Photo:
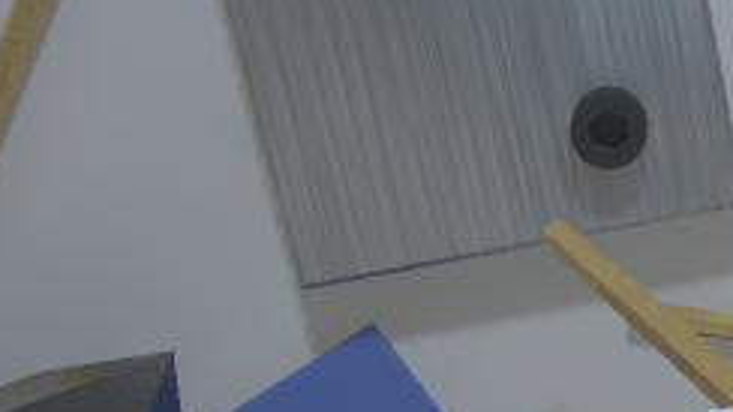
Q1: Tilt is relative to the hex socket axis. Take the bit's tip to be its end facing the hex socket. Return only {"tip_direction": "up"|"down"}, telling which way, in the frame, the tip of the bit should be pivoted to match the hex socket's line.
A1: {"tip_direction": "down"}
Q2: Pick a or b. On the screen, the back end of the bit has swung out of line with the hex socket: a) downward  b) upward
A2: a
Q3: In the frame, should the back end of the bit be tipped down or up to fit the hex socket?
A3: up
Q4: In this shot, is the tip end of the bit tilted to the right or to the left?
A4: It's tilted to the left.
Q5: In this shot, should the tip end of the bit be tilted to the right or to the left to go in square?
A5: It should be tilted to the right.
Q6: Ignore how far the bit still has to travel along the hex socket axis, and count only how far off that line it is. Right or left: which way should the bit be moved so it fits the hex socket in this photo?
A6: right
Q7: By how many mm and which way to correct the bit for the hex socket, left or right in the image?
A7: 6 mm right
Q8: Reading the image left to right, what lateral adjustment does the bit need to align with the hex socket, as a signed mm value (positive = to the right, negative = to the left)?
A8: +6 mm
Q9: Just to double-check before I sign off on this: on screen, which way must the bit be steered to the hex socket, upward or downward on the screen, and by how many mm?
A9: Upward, 9 mm
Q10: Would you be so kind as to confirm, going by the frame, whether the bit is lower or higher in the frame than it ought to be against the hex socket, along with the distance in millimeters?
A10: Lower, 9 mm
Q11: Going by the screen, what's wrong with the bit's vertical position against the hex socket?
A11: It's low
